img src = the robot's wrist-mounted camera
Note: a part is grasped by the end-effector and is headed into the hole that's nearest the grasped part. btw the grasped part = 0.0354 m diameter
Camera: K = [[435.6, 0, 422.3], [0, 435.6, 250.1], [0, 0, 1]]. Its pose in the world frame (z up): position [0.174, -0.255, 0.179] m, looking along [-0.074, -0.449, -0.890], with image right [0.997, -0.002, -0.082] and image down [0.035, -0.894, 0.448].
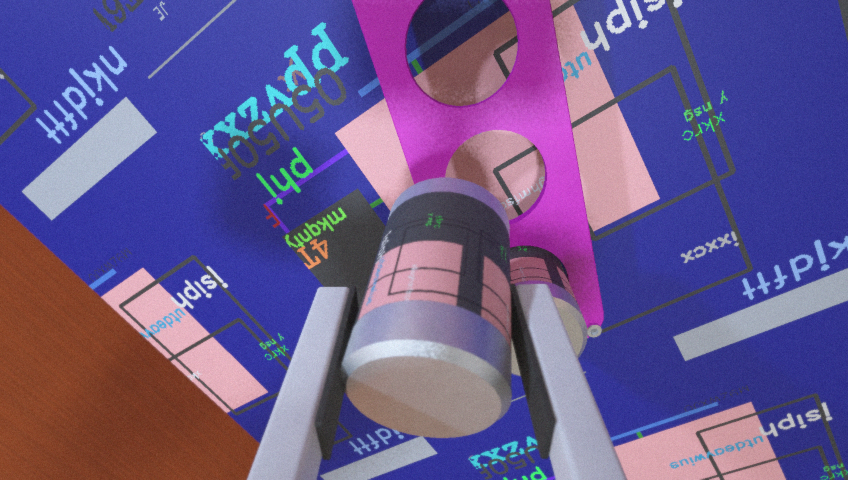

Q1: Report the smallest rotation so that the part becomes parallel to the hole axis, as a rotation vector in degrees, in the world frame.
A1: [-16, 3, 0]

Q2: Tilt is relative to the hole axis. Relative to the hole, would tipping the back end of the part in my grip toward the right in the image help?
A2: Yes

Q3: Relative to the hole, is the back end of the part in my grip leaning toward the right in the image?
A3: No

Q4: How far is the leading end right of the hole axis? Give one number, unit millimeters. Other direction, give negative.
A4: -16.2

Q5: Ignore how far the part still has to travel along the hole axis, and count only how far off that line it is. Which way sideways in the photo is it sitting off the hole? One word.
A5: left

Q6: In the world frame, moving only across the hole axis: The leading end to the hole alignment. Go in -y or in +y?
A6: +y

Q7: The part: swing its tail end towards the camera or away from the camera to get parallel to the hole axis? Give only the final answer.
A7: Towards

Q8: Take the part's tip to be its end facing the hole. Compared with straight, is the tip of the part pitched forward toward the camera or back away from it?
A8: The tip is pitched forward toward the camera.

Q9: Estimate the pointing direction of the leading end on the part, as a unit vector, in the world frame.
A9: [0.06, 0.27, -0.96]
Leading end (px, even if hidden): x=448, y=224
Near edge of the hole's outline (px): x=492, y=130
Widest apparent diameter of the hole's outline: 103 px
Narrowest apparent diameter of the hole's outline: 96 px
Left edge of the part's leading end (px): x=397, y=225
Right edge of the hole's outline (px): x=547, y=176
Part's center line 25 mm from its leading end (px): x=439, y=285
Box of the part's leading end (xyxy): [397, 180, 502, 262]
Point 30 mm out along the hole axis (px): x=501, y=210
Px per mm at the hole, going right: 2.7
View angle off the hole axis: 18°
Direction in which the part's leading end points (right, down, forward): [0.14, -0.67, 0.73]
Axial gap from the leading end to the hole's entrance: 39.0 mm
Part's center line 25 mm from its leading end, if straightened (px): x=445, y=264
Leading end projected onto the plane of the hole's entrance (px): x=451, y=183
